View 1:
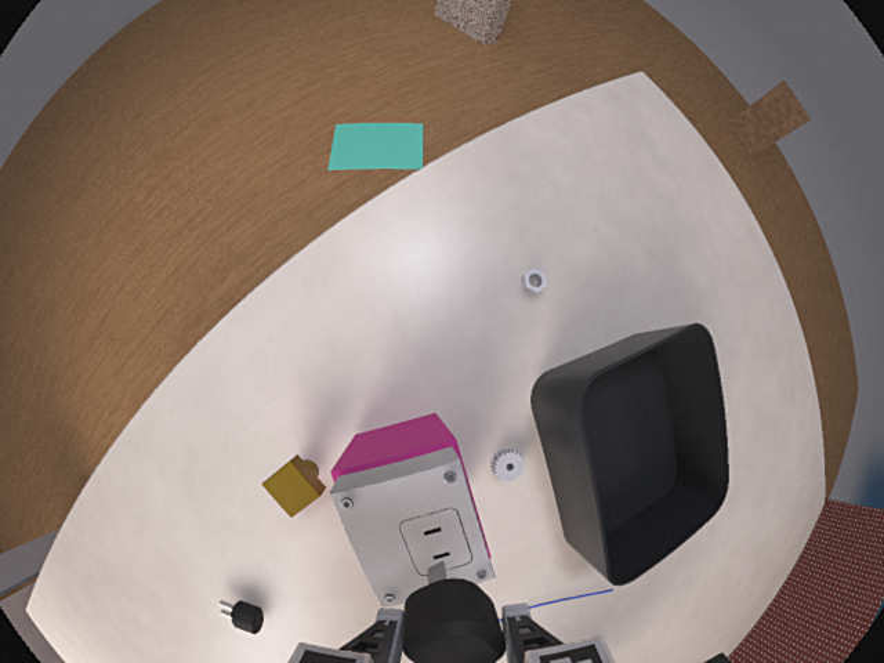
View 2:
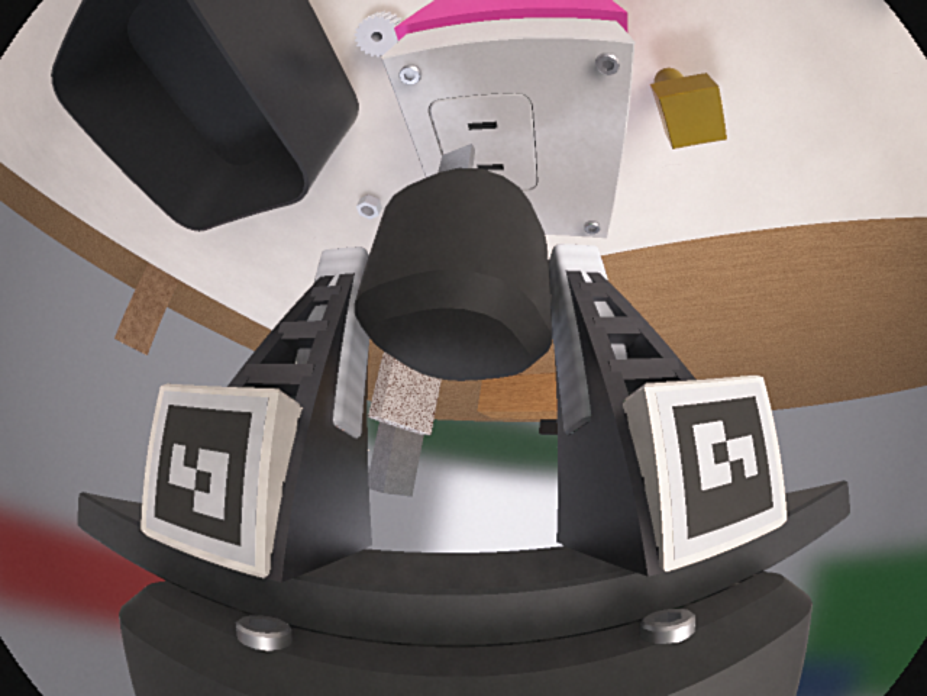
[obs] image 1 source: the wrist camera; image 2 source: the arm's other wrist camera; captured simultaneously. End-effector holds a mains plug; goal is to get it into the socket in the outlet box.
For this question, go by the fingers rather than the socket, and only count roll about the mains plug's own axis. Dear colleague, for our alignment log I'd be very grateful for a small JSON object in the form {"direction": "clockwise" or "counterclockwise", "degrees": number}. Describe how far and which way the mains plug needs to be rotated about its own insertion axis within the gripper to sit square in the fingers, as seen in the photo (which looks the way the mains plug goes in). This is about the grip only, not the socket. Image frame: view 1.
{"direction": "clockwise", "degrees": 28}
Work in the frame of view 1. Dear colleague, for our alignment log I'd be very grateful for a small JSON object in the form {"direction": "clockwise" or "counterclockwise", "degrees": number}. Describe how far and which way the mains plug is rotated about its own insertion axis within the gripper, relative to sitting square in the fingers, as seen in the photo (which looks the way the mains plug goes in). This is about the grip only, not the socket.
{"direction": "counterclockwise", "degrees": 28}
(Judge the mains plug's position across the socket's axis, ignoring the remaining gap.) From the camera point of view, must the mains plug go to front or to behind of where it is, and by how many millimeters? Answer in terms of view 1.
To front, 4.4 mm
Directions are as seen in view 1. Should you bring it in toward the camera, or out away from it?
In toward the camera
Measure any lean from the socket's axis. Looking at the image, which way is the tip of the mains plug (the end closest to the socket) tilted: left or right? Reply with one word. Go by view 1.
right
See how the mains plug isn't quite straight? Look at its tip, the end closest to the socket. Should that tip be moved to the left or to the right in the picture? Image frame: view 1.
Left
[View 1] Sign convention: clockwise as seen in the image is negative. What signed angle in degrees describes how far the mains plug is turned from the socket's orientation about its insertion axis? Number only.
17
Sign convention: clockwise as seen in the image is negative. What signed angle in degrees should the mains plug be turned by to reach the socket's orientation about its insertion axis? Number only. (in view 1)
-17
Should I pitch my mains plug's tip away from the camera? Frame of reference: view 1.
Yes.
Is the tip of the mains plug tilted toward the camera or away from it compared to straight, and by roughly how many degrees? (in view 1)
Toward the camera, 2°
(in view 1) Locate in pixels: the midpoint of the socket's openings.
(437, 543)
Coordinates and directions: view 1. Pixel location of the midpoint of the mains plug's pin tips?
(446, 575)
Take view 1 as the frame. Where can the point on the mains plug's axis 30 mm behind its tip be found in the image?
(453, 636)
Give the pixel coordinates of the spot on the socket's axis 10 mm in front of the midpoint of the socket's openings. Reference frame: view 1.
(440, 557)
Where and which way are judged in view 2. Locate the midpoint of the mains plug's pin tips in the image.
(473, 174)
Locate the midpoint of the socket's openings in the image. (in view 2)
(486, 147)
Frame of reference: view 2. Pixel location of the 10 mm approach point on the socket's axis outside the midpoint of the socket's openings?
(481, 171)
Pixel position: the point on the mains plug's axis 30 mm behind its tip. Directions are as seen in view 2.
(459, 297)
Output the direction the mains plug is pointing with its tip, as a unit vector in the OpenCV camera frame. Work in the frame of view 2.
[0.09, -0.90, 0.42]
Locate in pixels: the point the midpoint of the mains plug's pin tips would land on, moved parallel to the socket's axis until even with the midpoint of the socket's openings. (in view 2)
(484, 132)
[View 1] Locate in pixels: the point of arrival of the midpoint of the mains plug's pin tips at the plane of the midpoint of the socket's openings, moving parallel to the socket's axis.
(440, 552)
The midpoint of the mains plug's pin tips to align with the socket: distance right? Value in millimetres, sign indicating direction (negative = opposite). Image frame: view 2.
+1.4
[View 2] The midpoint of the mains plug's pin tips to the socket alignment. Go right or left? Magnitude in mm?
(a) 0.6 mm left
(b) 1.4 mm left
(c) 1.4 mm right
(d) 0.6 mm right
c
